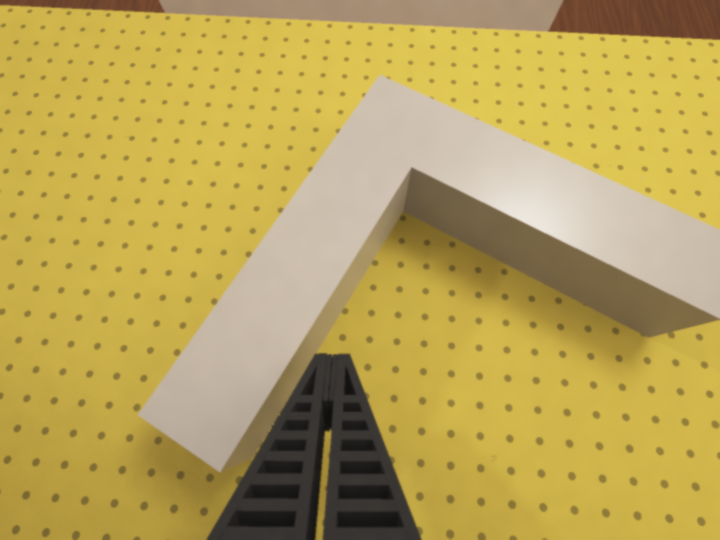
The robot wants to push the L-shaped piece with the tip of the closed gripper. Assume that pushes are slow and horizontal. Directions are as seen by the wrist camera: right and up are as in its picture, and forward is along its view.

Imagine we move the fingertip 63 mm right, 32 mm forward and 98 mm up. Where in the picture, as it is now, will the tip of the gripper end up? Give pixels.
[500, 100]

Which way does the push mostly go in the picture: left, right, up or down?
up

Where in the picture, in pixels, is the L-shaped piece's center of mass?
[419, 244]

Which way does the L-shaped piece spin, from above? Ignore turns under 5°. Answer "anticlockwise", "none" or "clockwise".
none

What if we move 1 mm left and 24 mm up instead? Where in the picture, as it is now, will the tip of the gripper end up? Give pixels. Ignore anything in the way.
[331, 294]

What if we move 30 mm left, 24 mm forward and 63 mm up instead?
[258, 185]
